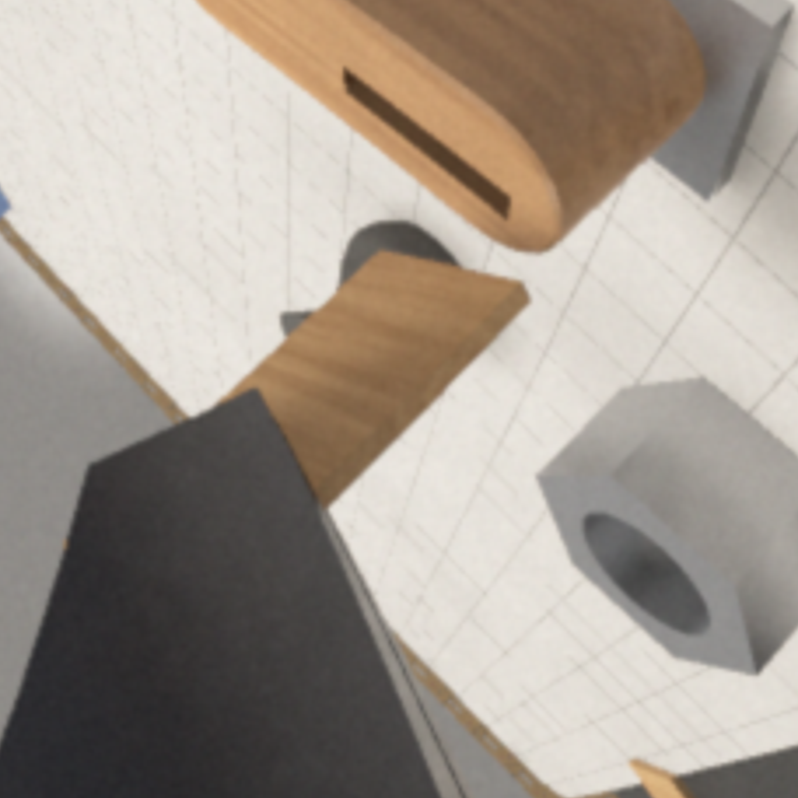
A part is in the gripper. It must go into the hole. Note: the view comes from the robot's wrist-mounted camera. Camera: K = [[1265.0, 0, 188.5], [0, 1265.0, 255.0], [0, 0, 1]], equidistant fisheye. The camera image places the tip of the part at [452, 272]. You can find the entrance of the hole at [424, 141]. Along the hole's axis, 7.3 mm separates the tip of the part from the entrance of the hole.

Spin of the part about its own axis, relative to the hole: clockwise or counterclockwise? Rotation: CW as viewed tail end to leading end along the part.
Counterclockwise

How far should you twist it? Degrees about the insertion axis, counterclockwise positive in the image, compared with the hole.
-37

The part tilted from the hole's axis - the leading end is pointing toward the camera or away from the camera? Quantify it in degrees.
Away, 3°

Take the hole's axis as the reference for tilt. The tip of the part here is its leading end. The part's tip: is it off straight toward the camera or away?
Away, by 3°.

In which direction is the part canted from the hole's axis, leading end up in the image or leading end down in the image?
Up

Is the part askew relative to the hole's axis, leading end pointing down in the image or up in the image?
Up

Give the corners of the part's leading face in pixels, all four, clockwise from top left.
[381, 249], [523, 279], [533, 299], [391, 267]

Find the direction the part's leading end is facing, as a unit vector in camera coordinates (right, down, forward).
[0.72, -0.62, 0.31]

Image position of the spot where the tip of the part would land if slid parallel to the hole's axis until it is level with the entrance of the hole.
[503, 227]
